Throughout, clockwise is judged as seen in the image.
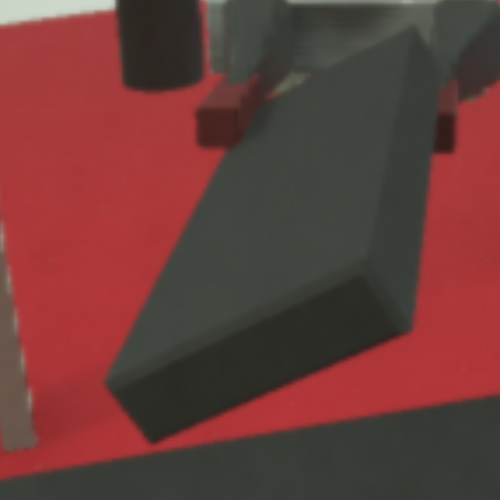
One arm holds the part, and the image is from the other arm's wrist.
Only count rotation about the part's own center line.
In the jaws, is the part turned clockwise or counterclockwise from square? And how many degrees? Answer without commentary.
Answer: 29° counterclockwise
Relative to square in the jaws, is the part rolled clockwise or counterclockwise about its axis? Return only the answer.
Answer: Counterclockwise
